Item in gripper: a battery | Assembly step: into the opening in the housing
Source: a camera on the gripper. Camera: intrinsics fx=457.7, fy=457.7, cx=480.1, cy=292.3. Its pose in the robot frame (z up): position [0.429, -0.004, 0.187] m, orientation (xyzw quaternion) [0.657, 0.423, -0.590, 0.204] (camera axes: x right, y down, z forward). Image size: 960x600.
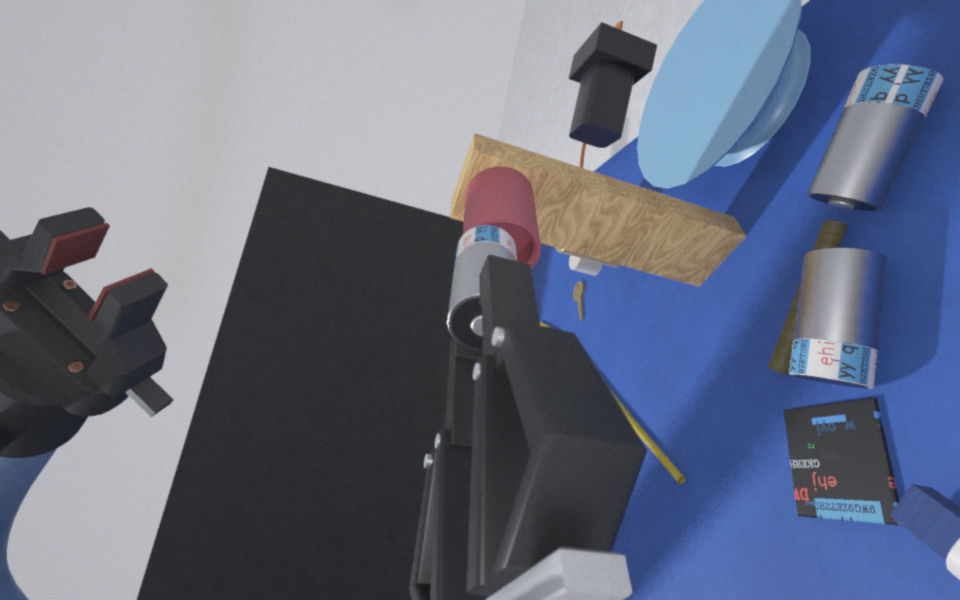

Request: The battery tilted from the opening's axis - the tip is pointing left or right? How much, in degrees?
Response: Right, 1 deg

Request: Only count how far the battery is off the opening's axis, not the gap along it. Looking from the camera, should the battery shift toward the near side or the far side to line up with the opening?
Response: Far side

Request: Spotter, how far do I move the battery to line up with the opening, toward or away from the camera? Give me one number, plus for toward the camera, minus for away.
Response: -2.9 mm

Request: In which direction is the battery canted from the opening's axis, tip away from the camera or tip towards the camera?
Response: Away

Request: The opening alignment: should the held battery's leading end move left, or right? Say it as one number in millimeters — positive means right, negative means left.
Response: 6.6

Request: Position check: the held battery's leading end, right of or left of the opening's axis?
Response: Left

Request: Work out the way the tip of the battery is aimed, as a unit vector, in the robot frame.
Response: [-0.95, -0.29, -0.07]

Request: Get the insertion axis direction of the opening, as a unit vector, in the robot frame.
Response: [-0.99, -0.15, 0.00]

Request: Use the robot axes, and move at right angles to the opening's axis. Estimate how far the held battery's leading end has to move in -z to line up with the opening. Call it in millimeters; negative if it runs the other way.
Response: 7.2

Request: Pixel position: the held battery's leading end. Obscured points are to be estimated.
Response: (486, 251)

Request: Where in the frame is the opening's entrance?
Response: (501, 251)

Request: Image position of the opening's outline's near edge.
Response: (501, 225)

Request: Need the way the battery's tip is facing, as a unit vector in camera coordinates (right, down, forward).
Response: [0.02, -0.58, 0.81]

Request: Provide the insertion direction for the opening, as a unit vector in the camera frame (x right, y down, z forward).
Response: [0.01, -0.70, 0.71]

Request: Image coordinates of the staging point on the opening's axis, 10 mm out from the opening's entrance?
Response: (502, 266)

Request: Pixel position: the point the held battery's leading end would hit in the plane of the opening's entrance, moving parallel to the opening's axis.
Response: (486, 246)

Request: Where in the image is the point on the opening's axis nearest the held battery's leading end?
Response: (501, 256)

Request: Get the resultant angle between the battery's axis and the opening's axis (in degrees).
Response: 9 deg
